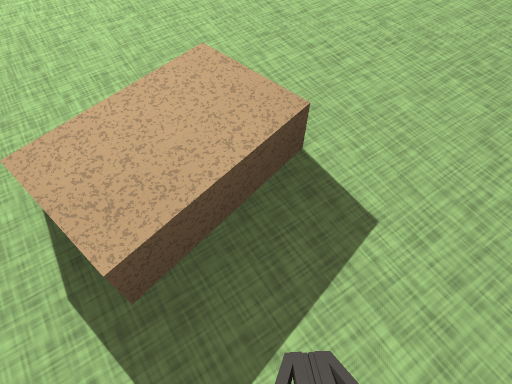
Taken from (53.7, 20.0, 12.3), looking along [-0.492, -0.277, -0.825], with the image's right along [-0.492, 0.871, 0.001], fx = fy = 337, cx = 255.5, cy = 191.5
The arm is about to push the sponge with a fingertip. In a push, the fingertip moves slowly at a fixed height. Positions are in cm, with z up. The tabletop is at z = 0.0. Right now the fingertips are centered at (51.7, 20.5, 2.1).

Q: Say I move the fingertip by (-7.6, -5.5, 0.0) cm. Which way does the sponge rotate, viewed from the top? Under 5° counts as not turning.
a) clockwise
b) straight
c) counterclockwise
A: c

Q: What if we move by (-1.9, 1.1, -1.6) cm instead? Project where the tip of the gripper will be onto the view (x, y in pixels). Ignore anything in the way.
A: (355, 327)

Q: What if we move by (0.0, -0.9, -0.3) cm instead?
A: (277, 342)
